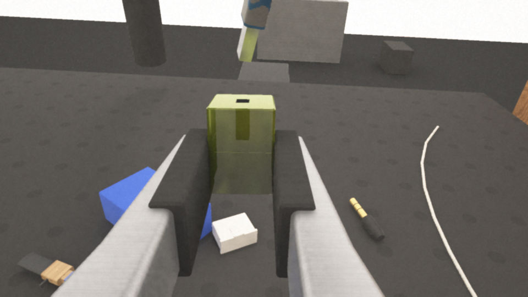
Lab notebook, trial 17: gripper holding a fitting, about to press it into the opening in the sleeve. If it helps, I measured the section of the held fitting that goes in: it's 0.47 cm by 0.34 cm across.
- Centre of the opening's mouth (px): (242, 100)
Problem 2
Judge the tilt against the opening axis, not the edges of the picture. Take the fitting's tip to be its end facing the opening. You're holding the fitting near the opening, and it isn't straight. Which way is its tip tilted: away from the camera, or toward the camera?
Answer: away
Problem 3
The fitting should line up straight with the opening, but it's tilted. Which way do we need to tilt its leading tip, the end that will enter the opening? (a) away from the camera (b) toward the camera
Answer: b
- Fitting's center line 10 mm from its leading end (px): (252, 23)
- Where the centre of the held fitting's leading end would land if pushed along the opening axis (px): (243, 97)
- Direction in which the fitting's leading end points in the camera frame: [-0.26, 0.68, 0.68]
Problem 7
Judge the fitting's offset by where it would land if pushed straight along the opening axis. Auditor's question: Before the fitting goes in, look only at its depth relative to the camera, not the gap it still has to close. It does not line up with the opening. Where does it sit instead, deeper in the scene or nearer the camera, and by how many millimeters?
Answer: Deeper in the scene, 5.4 mm
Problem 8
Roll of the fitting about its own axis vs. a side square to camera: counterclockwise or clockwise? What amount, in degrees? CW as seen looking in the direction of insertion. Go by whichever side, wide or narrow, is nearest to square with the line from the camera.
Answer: Hard to tell from this view: somewhere between 7 degrees counterclockwise and 35 degrees counterclockwise. A closer look or another angle would help.
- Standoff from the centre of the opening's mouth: 11.3 mm
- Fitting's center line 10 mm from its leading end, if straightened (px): (243, 18)
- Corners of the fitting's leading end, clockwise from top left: (236, 51), (248, 53), (250, 62), (238, 60)
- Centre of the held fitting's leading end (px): (243, 56)
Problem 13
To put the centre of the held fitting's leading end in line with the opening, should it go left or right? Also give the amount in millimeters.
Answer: Left, 0.3 mm
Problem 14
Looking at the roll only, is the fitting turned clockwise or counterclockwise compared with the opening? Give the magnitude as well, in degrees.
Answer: Hard to tell from this view: probably between 7 degrees counterclockwise and 35 degrees counterclockwise. A closer look or another angle would help.
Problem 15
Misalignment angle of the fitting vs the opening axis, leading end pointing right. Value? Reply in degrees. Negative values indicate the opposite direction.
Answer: -12
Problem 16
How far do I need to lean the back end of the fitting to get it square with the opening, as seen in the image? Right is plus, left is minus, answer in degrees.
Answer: -12°
